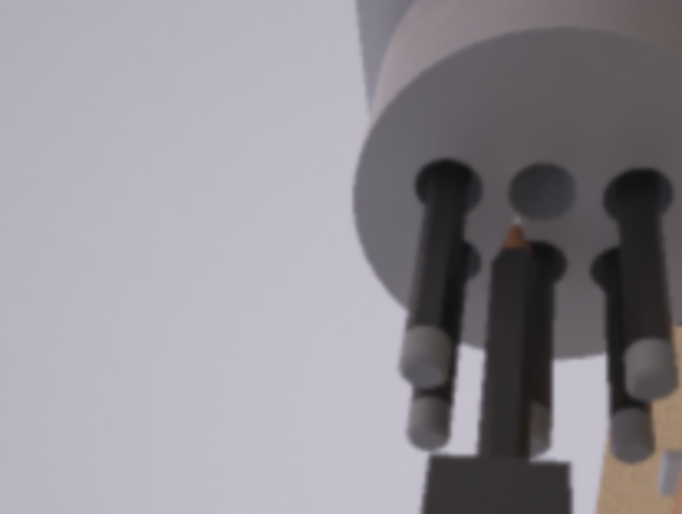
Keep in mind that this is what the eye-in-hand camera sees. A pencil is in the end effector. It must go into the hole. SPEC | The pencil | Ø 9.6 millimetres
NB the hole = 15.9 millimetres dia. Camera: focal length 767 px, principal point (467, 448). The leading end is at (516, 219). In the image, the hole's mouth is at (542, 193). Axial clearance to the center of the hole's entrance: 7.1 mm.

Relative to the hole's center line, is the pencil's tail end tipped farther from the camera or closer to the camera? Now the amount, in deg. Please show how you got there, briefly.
If it were straight, the pencil would be seen about 39° from end-on
It's seen about 39° from end-on
Its tail end leans 39 - 39 = 0°
=> 0°

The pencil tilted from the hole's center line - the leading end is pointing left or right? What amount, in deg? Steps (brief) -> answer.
Leading end at (516, 219)
50 mm back along its center line: (506, 392)
If it were straight, that would be at (506, 392)
The difference has a component of 0.2 px right
At about 5.33 px/mm, that's 0.2 / 5.33 = 0.0 mm
Its tail end leans asin(0.0 / 50) = 0° that way
=> 0°

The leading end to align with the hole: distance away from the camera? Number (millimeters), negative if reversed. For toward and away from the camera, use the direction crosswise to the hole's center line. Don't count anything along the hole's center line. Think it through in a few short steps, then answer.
Leading end at (516, 219), hole at (542, 193)
Gap along the axis ≈ 7.1 mm
Pushed straight in, it lands at (517, 199)
Its miss has a component of 6.4 px farther from the camera
Scale that way ≈ 3.67 px/mm
Offset = 6.4 / 3.67 = 1.7 mm
=> -1.7
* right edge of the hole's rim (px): (577, 194)
